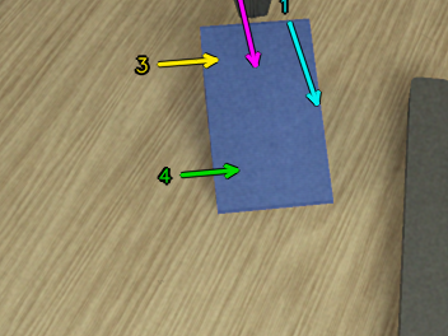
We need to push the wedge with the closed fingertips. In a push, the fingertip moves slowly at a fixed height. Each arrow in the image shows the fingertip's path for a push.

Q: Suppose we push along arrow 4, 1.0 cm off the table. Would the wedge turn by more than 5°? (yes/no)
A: yes
